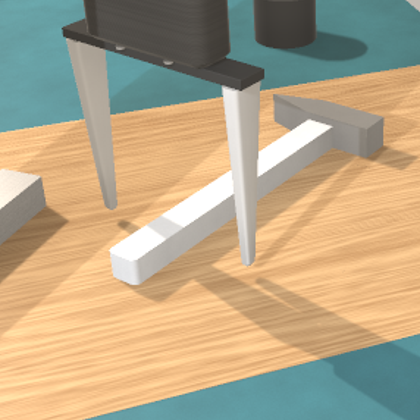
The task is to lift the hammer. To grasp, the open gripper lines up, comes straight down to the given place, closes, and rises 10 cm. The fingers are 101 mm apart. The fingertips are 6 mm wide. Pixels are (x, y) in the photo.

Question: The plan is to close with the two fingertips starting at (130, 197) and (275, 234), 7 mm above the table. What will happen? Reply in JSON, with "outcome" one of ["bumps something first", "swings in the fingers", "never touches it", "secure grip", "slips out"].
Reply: {"outcome": "swings in the fingers"}
